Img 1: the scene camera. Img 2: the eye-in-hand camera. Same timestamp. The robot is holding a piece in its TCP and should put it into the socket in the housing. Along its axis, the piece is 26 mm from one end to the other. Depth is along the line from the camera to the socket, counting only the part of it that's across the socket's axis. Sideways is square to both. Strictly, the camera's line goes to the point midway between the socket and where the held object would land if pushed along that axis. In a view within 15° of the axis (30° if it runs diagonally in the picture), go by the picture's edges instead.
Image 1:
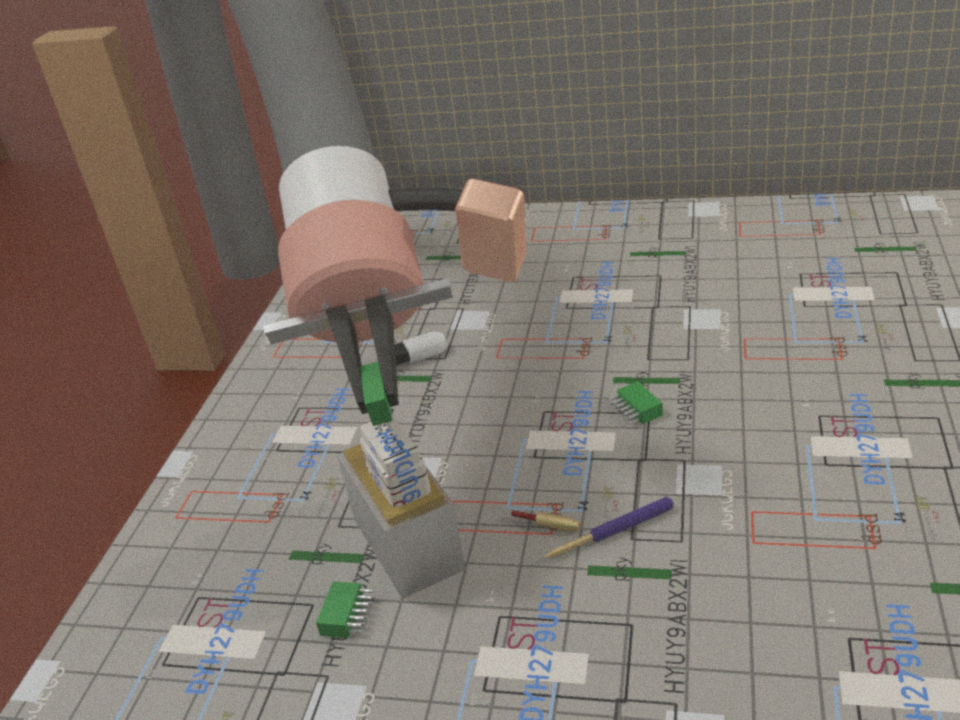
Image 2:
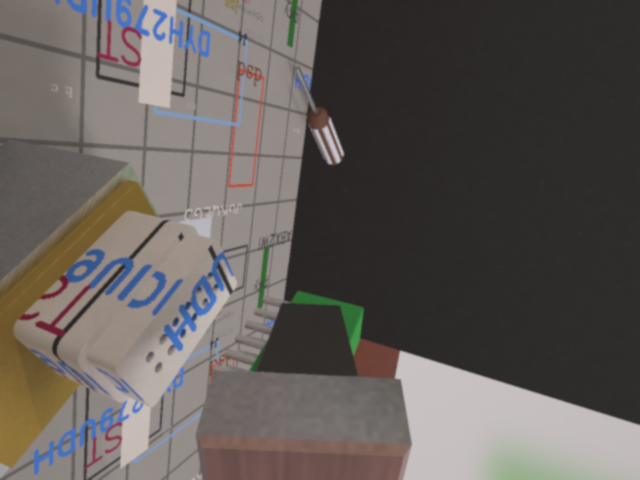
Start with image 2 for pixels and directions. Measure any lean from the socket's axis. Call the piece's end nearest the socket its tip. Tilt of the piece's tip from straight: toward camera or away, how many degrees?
Toward, 7.8°
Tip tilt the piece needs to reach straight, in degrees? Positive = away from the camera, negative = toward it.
+7.8°
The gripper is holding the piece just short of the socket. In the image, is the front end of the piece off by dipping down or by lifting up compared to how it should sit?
down
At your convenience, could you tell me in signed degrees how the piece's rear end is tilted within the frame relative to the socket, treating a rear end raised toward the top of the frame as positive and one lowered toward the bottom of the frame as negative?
+2.8°
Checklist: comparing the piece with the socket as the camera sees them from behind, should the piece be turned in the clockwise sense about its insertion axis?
No
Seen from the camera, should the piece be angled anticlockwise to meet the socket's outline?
Yes
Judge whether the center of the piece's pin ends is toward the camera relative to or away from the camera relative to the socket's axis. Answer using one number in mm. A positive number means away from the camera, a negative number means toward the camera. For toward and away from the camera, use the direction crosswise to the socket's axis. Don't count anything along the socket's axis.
0
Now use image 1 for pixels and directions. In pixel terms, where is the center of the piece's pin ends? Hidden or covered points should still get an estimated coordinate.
(383, 414)
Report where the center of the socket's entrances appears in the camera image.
(388, 438)
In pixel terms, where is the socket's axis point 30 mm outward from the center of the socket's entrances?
(378, 396)
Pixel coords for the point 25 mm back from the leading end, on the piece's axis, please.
(372, 383)
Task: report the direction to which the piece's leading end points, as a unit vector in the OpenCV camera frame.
[0.17, 0.72, 0.67]
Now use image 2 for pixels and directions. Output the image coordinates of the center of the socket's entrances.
(186, 319)
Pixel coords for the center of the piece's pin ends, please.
(242, 338)
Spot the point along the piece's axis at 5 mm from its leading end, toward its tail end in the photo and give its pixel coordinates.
(261, 344)
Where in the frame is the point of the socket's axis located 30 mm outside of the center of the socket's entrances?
(288, 355)
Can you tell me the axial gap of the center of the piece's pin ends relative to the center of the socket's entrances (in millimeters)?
17 mm
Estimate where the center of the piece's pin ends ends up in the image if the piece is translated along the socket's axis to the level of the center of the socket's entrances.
(186, 319)
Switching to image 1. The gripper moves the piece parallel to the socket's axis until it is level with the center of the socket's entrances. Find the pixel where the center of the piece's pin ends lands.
(388, 438)
